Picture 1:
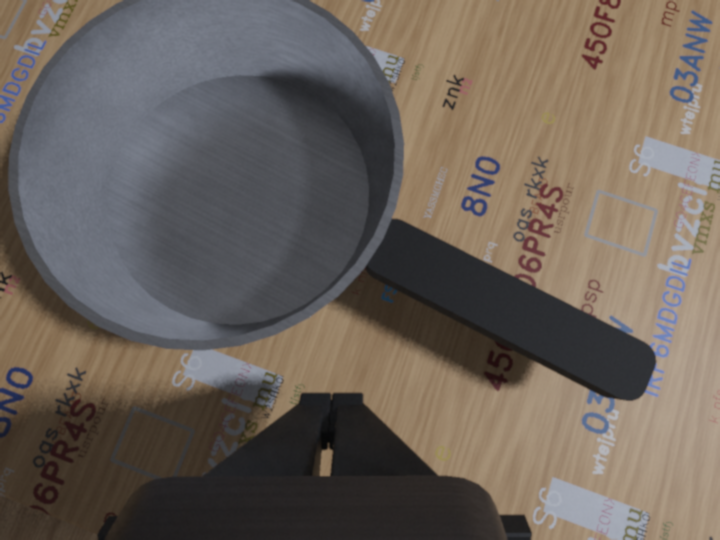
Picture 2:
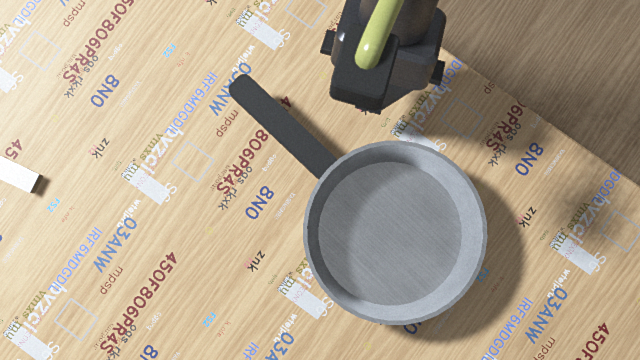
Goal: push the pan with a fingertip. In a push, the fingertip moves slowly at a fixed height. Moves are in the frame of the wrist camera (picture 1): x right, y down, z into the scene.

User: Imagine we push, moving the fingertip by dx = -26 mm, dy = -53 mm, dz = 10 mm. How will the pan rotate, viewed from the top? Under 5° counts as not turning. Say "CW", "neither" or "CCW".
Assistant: neither
